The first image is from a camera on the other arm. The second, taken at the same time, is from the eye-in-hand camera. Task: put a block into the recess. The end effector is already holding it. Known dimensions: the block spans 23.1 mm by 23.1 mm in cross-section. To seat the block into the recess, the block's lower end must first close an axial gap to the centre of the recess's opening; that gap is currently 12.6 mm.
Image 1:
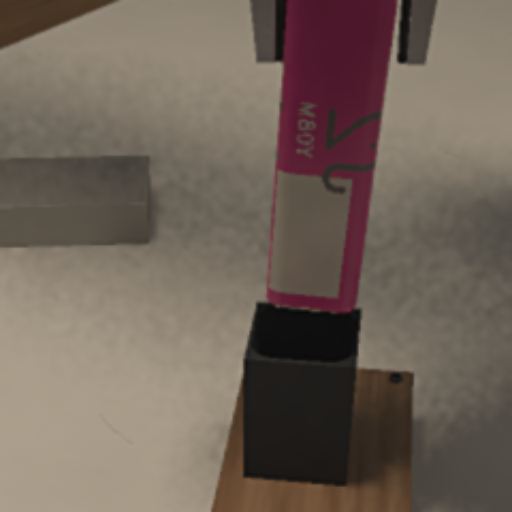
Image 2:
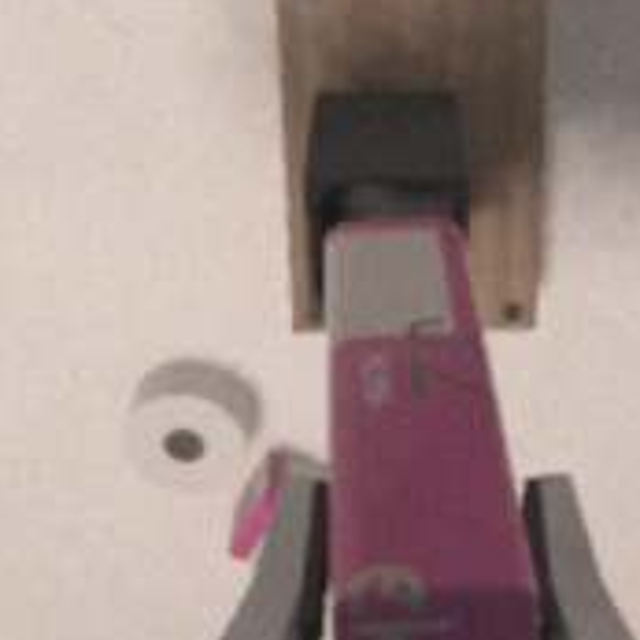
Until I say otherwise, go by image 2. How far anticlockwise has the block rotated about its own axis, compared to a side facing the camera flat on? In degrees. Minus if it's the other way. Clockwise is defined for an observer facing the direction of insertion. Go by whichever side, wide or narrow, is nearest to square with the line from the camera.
-4
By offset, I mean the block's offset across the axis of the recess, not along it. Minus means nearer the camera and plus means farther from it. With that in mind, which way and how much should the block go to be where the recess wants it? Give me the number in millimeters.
+1.8 mm
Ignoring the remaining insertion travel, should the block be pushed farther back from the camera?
Yes.
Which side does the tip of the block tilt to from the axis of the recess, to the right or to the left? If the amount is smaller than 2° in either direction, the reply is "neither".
left
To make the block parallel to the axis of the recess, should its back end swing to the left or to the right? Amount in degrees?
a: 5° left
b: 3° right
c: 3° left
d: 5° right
c
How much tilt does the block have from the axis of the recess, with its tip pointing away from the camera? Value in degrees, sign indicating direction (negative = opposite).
0
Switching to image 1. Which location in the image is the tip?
[312, 288]
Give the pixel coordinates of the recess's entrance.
[304, 332]
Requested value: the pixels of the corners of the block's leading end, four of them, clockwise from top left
[275, 263], [356, 271], [352, 314], [266, 305]
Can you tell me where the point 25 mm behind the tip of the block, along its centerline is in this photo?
[322, 198]
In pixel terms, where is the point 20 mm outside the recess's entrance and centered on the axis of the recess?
[308, 265]
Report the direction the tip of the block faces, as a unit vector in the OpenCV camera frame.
[-0.03, 0.77, 0.64]
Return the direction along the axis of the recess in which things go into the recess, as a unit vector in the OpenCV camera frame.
[0.01, 0.77, 0.64]
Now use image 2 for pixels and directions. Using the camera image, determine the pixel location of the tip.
[395, 278]
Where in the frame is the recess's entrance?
[387, 251]
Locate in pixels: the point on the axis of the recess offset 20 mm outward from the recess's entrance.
[387, 310]
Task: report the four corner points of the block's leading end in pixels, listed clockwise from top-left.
[328, 224], [459, 218], [459, 329], [334, 335]
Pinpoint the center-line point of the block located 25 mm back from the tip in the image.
[404, 360]
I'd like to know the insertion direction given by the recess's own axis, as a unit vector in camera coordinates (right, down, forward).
[0.02, -0.38, 0.92]
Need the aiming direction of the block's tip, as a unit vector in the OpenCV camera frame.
[-0.02, -0.38, 0.92]
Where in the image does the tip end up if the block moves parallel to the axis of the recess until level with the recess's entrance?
[395, 242]
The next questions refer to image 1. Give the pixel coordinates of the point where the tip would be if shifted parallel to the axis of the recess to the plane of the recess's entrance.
[310, 329]
